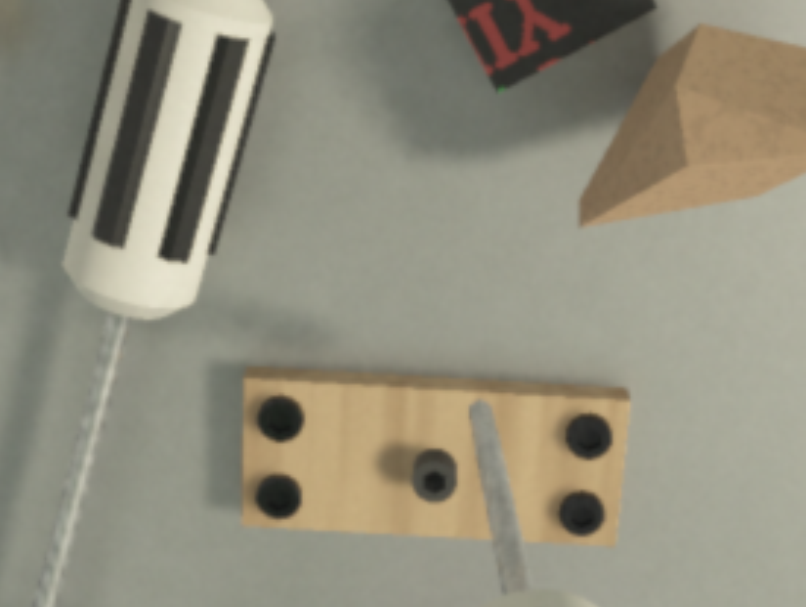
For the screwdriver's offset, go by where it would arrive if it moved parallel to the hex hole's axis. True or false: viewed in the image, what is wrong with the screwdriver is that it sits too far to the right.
True
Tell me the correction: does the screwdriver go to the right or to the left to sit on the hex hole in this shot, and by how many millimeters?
To the left, 6.1 millimeters
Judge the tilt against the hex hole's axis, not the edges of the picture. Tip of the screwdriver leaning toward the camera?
No
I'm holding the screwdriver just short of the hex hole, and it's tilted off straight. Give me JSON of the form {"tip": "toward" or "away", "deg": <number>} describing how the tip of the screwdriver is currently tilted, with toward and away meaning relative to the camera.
{"tip": "away", "deg": 2}
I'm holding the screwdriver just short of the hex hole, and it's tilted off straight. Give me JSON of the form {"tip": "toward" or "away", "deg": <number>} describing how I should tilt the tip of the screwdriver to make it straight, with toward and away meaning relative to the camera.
{"tip": "toward", "deg": 2}
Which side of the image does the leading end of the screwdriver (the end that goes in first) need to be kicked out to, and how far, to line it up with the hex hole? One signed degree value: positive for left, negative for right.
-4°
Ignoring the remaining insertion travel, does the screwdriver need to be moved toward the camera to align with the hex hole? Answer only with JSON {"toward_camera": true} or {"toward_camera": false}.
{"toward_camera": false}
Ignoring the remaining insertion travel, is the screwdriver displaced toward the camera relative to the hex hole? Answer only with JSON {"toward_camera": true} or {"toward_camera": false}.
{"toward_camera": true}
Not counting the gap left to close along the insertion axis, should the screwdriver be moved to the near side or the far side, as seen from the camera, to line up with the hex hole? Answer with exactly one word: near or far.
far
